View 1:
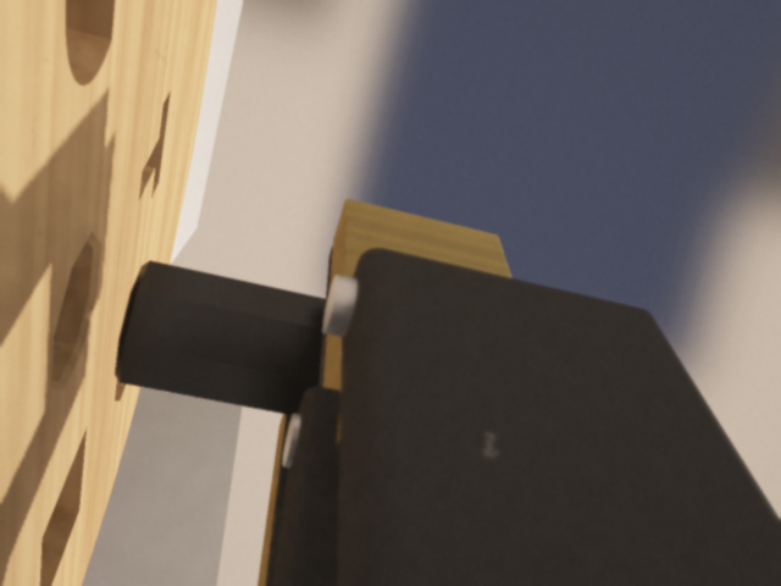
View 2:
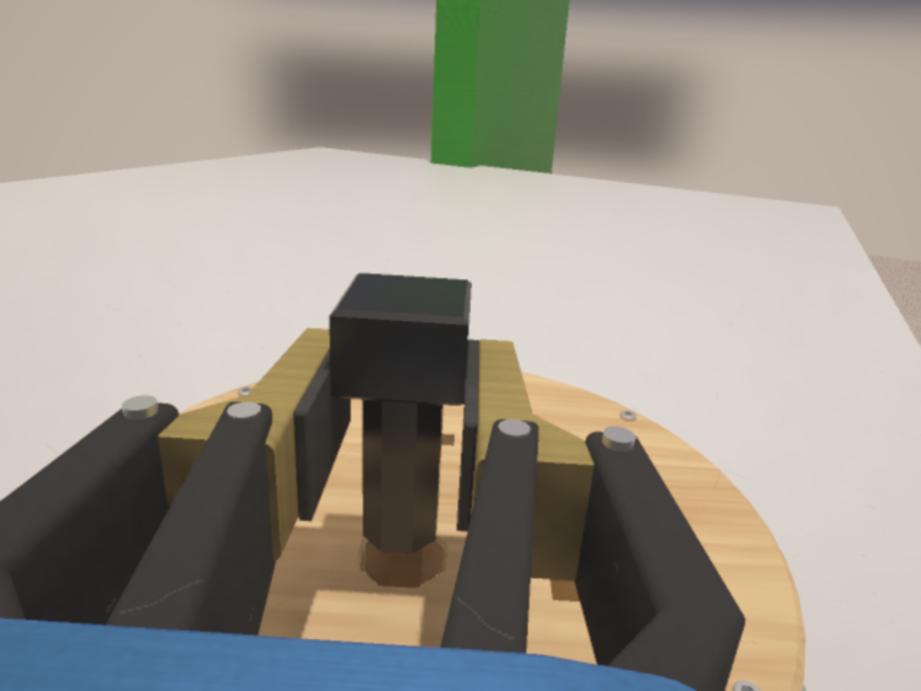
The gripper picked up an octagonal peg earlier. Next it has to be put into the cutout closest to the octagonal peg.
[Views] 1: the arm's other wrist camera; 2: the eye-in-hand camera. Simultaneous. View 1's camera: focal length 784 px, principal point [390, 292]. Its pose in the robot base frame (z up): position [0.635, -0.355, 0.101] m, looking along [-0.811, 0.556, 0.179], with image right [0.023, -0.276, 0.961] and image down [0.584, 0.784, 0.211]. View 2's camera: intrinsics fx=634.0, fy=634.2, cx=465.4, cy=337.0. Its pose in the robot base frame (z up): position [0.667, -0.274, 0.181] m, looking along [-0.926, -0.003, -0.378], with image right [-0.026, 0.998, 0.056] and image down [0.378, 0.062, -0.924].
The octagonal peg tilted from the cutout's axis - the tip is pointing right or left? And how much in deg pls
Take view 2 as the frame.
0°
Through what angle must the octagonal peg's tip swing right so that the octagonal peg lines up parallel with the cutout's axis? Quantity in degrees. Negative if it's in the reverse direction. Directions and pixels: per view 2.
0
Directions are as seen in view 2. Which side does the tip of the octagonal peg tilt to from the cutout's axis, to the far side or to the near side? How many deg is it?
0°
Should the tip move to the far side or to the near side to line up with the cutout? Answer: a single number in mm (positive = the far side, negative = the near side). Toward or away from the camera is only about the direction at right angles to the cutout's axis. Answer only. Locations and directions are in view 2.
0
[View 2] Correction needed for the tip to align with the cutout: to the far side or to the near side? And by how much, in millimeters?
0 mm
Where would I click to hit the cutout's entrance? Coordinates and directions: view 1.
[77, 312]
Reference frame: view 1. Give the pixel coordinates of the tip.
[130, 321]
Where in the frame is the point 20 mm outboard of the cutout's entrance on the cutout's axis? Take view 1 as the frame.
[232, 343]
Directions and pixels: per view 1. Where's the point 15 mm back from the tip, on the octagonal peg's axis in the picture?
[245, 345]
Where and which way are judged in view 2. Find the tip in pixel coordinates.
[400, 531]
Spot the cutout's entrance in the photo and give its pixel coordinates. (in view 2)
[402, 554]
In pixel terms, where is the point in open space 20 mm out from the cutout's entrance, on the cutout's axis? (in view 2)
[404, 479]
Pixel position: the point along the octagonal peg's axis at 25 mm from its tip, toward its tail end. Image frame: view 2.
[403, 433]
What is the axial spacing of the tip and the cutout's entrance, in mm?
7
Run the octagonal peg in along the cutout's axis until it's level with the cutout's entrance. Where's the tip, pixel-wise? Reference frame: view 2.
[400, 555]
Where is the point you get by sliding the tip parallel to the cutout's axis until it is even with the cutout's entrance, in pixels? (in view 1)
[77, 311]
